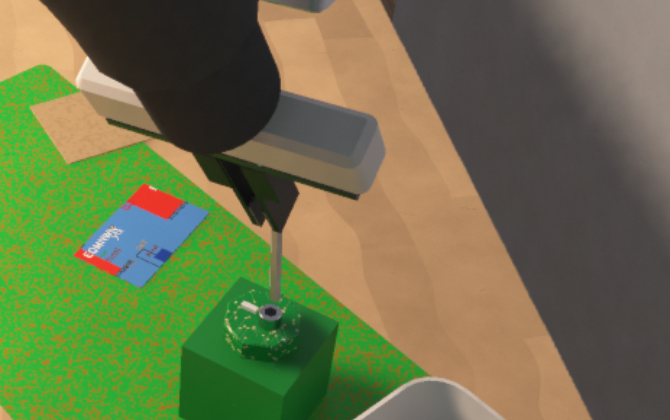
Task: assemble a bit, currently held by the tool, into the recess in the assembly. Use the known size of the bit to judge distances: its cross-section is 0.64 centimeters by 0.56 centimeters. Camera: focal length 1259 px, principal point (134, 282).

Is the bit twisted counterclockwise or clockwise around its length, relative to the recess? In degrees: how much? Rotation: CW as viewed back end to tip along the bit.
Hard to tell from this view: somewhere between 32° clockwise and 7° counterclockwise. I'd look again from closer, or from another side.
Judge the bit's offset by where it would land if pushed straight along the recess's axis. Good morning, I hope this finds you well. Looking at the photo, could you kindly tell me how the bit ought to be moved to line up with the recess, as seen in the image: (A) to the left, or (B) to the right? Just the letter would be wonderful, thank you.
A
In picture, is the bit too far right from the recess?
Yes
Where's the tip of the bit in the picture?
(275, 298)
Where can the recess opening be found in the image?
(270, 311)
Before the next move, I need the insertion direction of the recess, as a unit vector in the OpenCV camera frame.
[0.00, 0.69, 0.72]
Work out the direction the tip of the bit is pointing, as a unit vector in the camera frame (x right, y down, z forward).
[0.06, 0.70, 0.71]
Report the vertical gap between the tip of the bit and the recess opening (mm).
10.8
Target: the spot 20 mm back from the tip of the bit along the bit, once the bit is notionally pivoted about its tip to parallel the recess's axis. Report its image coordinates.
(278, 272)
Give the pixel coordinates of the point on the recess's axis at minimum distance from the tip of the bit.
(272, 298)
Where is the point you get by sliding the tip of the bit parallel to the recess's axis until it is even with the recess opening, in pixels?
(273, 312)
